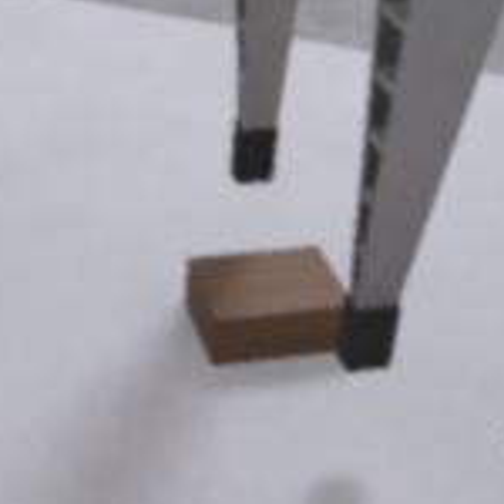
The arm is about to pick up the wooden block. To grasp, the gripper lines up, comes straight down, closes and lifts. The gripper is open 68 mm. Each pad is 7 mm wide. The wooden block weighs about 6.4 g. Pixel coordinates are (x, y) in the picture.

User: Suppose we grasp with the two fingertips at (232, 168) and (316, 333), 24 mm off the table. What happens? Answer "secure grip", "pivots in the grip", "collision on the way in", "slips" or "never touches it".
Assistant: never touches it
